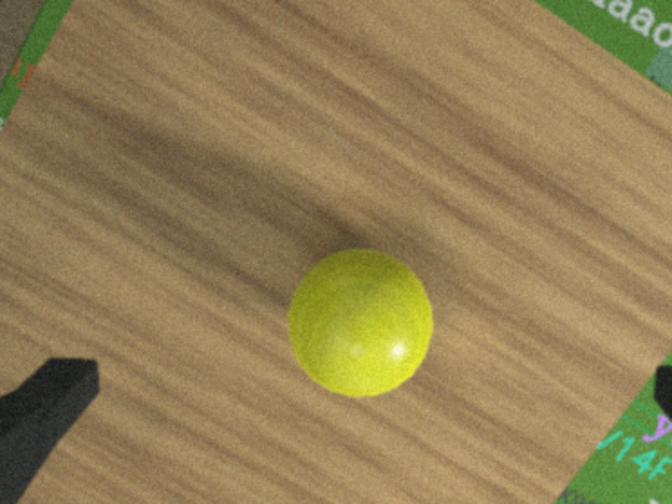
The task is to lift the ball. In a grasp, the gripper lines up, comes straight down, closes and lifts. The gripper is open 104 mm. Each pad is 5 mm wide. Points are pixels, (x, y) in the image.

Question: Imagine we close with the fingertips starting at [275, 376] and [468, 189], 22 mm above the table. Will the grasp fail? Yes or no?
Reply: No
